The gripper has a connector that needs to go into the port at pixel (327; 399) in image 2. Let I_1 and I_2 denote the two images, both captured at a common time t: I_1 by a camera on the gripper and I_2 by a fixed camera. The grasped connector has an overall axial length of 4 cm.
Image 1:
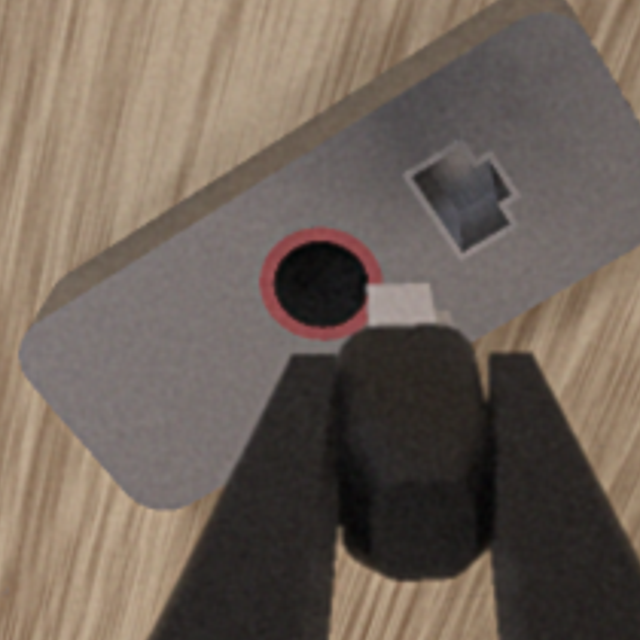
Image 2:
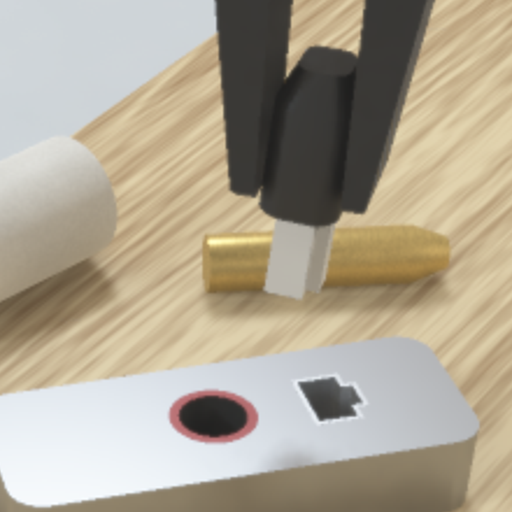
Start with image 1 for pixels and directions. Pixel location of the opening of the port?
[461, 200]
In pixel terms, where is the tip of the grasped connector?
[398, 332]
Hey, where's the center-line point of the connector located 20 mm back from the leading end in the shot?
[409, 416]
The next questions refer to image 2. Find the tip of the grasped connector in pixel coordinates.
[290, 279]
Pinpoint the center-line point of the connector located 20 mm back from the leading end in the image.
[308, 175]
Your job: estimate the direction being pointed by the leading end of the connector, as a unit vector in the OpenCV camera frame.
[-0.02, 0.74, 0.67]
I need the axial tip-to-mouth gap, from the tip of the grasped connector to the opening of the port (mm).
27.3
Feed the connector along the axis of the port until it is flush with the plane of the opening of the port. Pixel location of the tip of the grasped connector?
[277, 407]
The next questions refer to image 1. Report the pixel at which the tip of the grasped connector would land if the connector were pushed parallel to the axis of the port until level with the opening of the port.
[400, 240]
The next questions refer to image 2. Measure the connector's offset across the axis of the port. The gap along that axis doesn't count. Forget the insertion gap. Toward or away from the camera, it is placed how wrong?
Too much toward the camera
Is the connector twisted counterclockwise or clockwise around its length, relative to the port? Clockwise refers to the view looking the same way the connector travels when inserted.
Clockwise
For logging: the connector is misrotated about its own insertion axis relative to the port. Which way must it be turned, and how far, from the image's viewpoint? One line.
counterclockwise 32.6 degrees
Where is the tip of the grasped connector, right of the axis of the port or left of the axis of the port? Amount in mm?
8.6 mm left
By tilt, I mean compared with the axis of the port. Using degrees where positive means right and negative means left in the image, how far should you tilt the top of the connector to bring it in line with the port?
-3.4°
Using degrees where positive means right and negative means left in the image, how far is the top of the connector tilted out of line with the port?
3.4°
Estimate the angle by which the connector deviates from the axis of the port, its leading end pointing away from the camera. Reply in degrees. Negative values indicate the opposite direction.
-1.3
